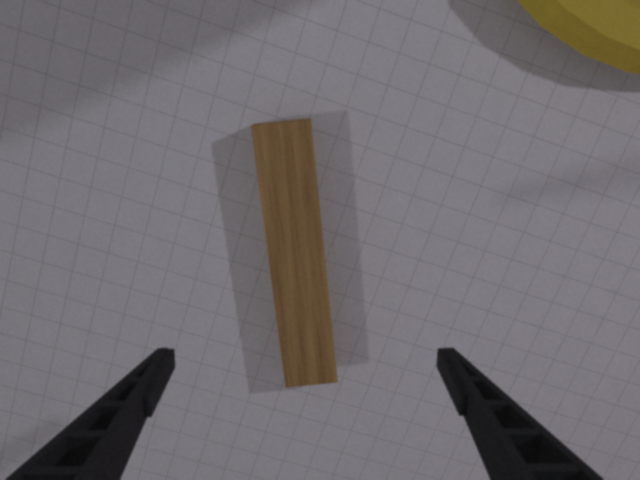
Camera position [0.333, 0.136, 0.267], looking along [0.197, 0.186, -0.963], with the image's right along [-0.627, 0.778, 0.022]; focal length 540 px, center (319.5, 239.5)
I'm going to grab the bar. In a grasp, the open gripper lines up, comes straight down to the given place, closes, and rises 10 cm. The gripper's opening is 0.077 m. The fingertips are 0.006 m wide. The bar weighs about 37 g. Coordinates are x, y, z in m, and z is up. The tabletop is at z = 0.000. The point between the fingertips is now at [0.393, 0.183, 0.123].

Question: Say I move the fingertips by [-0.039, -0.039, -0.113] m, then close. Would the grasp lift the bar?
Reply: Yes

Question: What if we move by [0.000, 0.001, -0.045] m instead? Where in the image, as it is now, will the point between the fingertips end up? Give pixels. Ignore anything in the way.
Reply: [309, 302]

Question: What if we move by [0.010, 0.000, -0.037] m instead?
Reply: [289, 328]

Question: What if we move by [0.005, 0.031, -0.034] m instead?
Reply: [362, 370]

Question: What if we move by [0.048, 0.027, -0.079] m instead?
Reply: [288, 381]
